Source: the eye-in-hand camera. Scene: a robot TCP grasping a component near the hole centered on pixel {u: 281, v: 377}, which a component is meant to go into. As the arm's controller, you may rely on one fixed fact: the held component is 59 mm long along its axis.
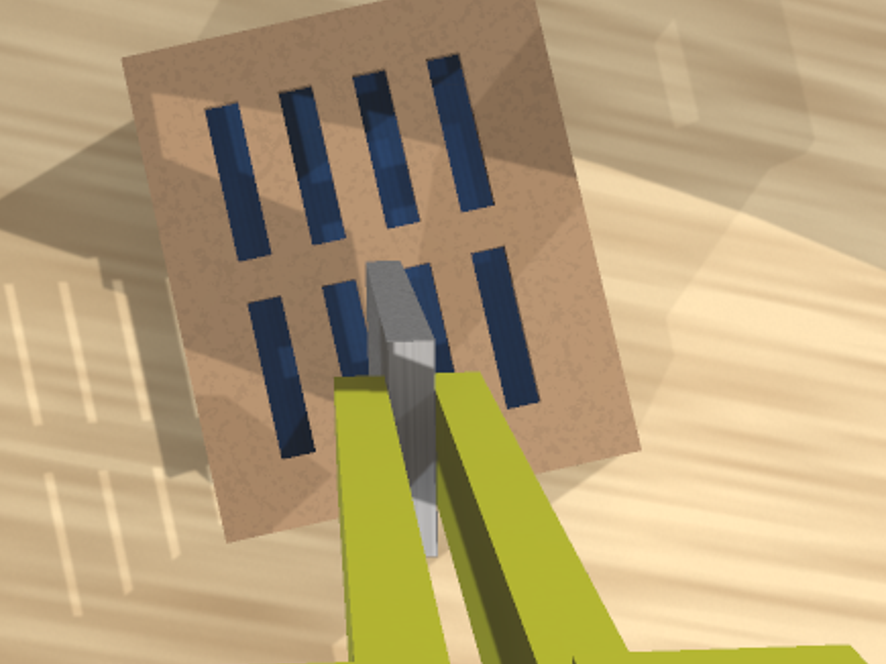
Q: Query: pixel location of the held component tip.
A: (384, 342)

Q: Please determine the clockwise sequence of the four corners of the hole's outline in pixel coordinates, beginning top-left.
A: (246, 302), (281, 294), (316, 452), (281, 459)

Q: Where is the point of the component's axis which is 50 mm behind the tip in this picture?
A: (407, 429)

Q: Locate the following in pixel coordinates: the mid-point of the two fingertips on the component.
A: (407, 428)

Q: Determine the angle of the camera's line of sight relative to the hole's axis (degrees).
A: 4°

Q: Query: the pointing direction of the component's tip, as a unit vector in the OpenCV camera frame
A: [0.00, -0.23, 0.97]

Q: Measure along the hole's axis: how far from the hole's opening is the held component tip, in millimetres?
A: Can't tell exactly when looking along the axis: probably 2 to 25 mm. A look from the side would settle it.

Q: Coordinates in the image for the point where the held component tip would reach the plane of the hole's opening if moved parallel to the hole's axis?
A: (382, 347)

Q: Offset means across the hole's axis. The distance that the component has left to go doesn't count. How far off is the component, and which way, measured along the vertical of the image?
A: 4.9 mm toward the top

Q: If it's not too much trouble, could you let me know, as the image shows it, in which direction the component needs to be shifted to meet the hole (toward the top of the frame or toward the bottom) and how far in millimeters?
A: Toward the bottom of the frame, 4.9 mm

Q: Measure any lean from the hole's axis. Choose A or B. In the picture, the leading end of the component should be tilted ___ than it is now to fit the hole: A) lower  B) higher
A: A

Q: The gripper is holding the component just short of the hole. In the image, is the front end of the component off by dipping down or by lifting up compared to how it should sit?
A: up

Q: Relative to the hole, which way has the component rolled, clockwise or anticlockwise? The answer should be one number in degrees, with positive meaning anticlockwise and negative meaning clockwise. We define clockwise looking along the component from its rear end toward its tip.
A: -10
